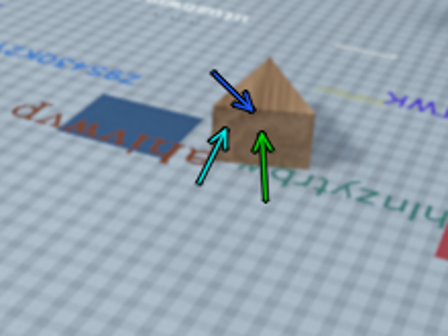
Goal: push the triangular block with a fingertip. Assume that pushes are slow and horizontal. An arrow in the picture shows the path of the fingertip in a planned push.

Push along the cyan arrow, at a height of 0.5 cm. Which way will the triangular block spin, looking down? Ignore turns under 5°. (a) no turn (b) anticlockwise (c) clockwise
c

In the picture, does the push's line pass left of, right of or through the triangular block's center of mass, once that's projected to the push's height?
Left of it

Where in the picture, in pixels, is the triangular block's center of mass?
(263, 118)

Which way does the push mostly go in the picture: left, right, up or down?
up

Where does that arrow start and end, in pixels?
From (199, 182) to (225, 130)
